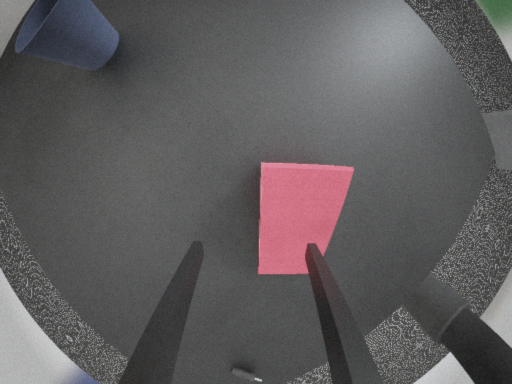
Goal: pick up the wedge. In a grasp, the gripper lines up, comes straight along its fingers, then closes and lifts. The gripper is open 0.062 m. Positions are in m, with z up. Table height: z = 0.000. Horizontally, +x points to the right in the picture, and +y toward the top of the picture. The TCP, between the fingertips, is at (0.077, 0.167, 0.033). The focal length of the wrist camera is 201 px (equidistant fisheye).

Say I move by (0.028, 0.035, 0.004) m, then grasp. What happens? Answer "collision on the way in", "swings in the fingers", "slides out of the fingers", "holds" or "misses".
holds

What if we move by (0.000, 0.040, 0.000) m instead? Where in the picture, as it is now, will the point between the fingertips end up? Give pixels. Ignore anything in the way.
(254, 182)

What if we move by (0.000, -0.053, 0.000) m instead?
(254, 315)
